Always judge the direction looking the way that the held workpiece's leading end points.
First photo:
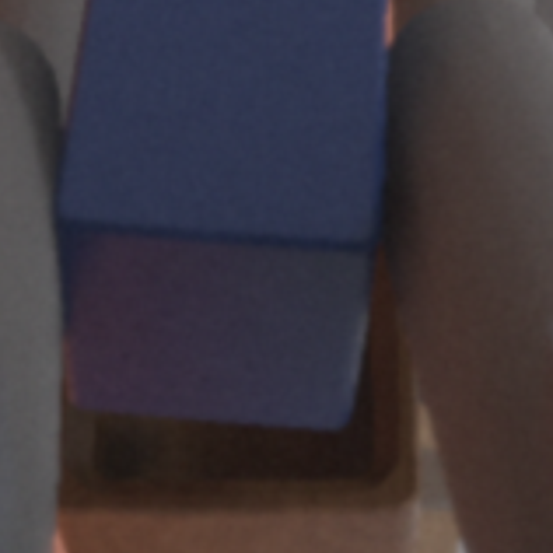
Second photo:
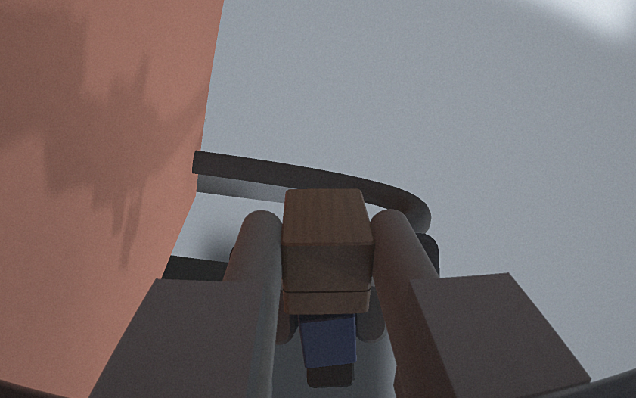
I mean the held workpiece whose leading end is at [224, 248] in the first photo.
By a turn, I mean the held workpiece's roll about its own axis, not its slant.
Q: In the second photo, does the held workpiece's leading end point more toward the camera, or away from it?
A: Toward

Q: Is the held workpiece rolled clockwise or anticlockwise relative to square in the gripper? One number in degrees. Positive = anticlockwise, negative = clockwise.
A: -8

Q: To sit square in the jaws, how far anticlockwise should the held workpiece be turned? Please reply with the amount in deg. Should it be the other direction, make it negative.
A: 8
